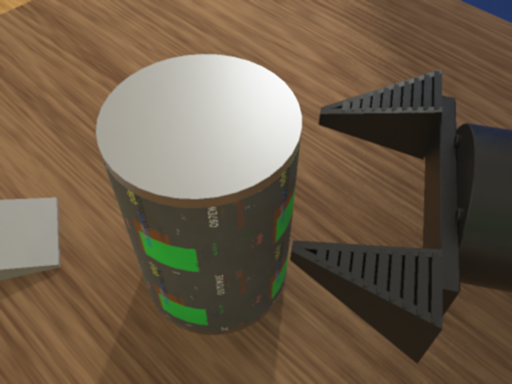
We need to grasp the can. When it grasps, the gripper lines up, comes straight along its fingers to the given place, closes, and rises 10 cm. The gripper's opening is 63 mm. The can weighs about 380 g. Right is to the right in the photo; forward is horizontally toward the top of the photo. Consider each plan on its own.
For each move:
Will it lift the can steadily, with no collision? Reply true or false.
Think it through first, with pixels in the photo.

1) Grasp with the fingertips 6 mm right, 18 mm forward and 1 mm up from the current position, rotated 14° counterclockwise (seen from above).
Open fingertips: (311, 87) and (327, 203)
Their height above the table: 92 mm
Way in: clear.
Between the pads: nothing. They close 9 mm short of it.
Answer: false

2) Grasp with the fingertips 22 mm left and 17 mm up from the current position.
Open fingertips: (226, 216) and (267, 87)
Their height above the table: 108 mm
Way in: a finger hits the can at (286, 85).
Answer: false
